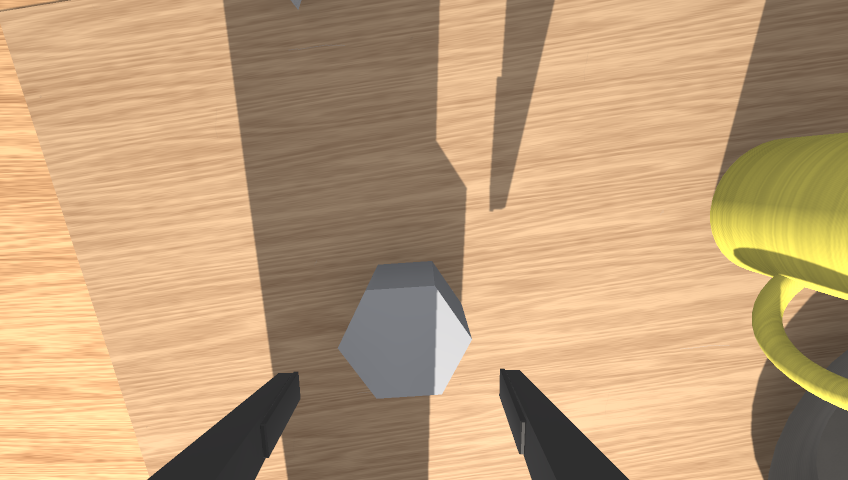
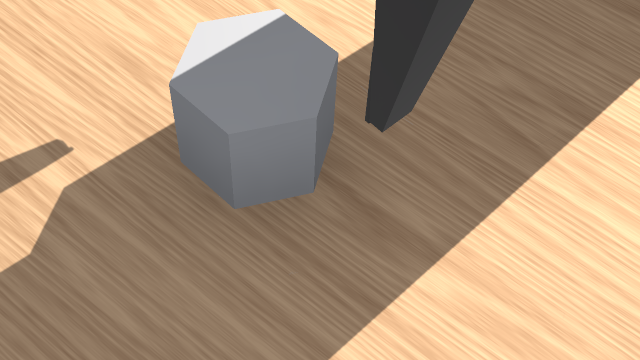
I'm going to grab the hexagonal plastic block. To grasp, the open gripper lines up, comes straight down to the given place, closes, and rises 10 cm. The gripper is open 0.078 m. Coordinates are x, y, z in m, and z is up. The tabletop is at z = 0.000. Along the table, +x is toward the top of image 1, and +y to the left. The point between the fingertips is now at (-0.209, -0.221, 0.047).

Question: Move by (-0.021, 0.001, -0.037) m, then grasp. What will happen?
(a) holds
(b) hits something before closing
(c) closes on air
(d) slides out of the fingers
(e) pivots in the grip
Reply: c

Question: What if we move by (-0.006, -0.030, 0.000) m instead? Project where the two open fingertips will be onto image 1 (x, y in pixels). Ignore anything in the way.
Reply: (376, 398) and (574, 395)
